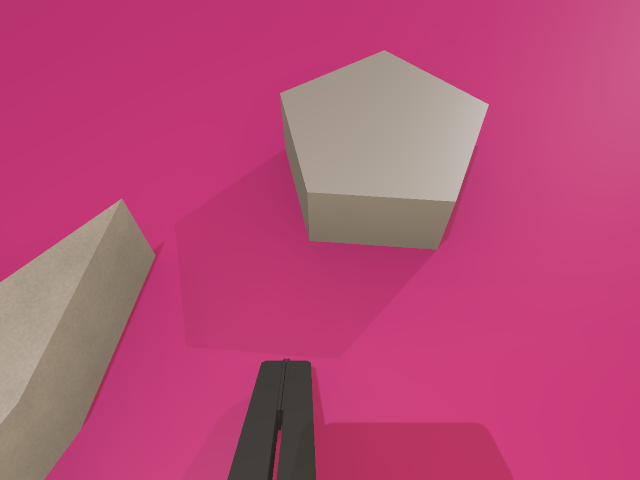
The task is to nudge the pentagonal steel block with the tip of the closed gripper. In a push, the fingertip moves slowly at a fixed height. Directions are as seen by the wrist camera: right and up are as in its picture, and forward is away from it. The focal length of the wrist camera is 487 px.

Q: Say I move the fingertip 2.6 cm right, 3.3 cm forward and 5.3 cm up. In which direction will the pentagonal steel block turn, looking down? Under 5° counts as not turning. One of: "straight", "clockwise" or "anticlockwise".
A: straight

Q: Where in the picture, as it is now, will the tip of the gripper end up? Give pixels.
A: [369, 184]

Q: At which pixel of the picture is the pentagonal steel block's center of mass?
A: [378, 151]

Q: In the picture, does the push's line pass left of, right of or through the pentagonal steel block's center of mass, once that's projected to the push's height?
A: Through it

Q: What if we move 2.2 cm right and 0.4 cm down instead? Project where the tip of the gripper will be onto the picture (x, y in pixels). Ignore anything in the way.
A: [367, 384]
